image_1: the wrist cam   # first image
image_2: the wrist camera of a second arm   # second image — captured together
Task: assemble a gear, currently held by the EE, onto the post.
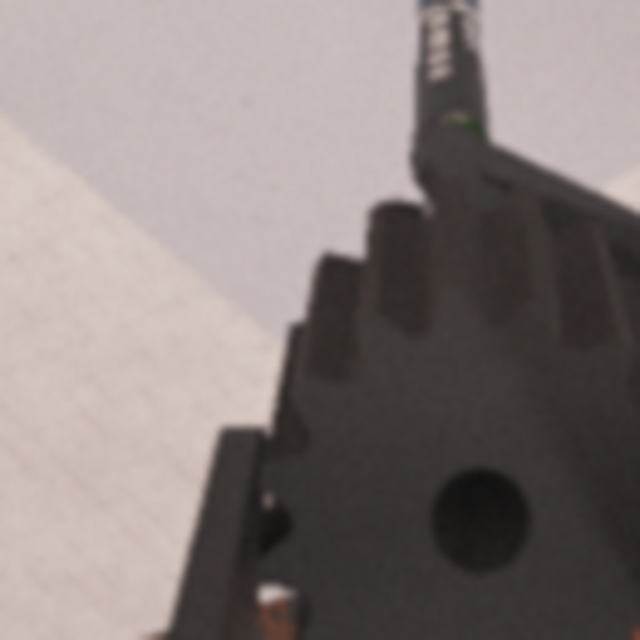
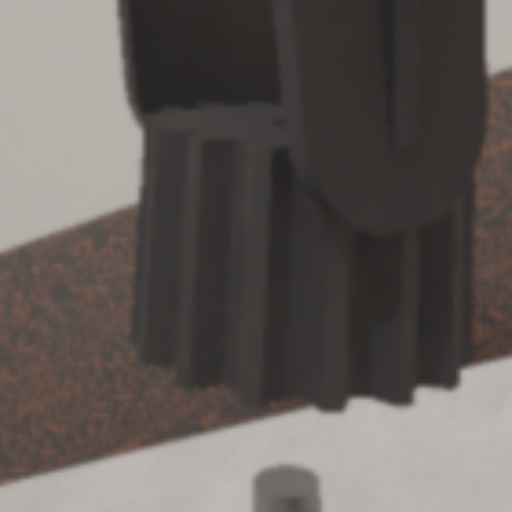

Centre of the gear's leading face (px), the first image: (472, 370)
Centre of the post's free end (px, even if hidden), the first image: (456, 303)
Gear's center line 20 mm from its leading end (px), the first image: (479, 491)
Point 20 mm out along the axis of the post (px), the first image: (459, 413)
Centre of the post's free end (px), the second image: (286, 481)
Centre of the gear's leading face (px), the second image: (300, 344)
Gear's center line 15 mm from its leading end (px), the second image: (305, 205)
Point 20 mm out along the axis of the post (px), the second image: (286, 291)
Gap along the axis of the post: 1.45 cm
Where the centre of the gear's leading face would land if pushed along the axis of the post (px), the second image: (300, 484)
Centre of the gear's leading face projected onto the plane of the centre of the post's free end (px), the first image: (468, 294)
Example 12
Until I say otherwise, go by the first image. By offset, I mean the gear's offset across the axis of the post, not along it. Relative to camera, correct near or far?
Far
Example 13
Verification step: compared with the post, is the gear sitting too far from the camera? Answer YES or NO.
NO
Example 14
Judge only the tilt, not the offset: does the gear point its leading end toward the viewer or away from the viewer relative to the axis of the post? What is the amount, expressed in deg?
Away, 3°
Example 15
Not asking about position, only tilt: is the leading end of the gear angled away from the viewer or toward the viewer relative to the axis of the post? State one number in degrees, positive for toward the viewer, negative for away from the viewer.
-3
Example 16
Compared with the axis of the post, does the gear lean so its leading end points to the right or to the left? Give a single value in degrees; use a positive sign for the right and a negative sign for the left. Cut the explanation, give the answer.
0
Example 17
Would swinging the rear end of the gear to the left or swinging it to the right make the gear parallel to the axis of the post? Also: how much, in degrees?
0°
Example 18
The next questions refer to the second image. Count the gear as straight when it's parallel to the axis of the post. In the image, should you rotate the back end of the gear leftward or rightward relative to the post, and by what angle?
Leftward, 3°
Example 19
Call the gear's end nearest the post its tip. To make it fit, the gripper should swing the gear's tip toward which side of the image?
Right
